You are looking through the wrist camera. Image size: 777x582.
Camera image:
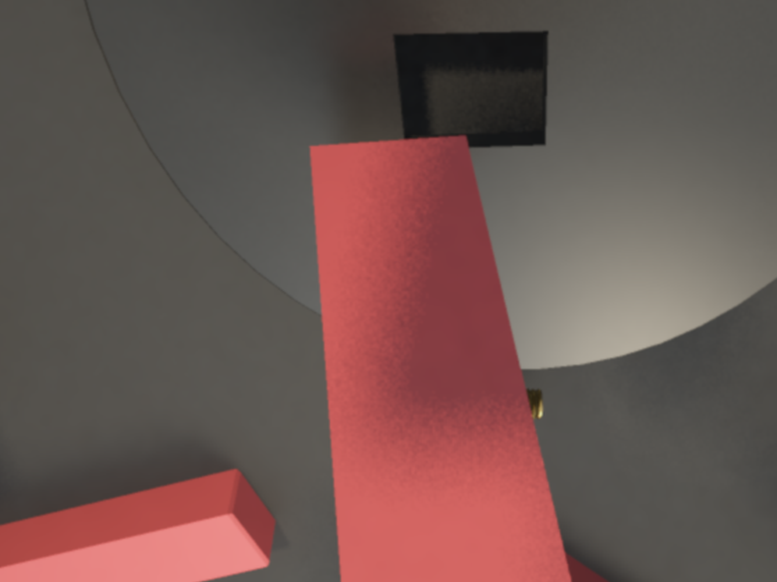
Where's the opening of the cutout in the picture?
[473, 92]
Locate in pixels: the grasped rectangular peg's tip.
[393, 185]
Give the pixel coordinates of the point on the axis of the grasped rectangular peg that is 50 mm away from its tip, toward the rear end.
[449, 551]
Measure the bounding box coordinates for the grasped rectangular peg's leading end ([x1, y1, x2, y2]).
[316, 137, 461, 229]
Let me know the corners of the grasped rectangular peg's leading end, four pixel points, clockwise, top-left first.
[316, 147], [459, 137], [461, 218], [333, 229]
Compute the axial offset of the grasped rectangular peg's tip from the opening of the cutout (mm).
10.5 mm
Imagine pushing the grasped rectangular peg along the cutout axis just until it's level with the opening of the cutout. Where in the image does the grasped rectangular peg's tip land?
[395, 147]
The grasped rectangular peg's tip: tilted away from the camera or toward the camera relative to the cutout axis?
Toward
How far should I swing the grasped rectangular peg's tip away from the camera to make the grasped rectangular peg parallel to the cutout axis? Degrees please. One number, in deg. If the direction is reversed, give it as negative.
+11
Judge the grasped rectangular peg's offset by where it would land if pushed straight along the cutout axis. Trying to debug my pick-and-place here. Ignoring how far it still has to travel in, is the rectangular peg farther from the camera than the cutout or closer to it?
Farther
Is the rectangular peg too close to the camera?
No.
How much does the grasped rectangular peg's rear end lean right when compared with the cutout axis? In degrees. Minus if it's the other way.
+5
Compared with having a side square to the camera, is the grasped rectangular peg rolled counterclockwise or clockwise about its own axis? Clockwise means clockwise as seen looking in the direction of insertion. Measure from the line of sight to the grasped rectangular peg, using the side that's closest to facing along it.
Clockwise
